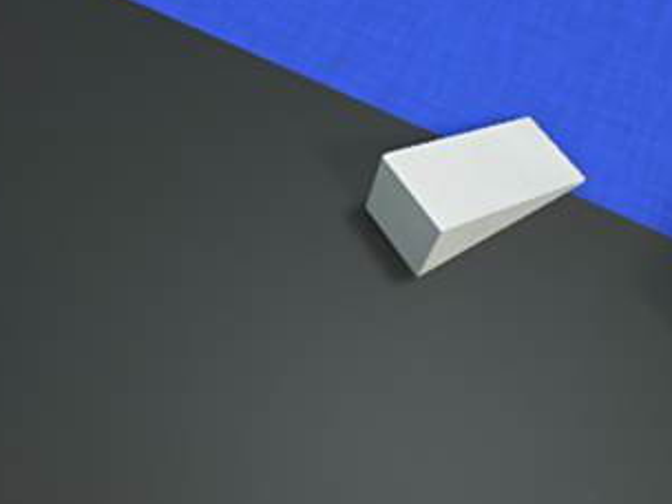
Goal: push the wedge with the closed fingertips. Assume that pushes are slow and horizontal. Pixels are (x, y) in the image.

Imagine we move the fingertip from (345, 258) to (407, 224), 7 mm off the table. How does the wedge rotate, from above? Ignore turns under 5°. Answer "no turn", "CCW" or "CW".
no turn

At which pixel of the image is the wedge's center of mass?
(460, 191)
